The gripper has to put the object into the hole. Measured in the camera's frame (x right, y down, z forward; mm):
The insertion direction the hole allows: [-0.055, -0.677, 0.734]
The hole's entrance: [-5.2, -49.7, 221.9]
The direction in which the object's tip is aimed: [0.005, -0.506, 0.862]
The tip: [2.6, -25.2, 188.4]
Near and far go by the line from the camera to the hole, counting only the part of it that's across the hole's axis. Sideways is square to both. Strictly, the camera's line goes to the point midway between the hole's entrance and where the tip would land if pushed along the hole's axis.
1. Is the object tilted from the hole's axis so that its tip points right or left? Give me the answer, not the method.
Right

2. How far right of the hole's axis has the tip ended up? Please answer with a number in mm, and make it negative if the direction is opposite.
5.8

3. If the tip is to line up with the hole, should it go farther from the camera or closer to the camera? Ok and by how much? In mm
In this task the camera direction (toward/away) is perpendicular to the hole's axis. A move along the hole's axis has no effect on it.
4.3 mm farther

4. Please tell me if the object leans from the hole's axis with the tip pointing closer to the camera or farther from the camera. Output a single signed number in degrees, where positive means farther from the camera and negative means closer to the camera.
13
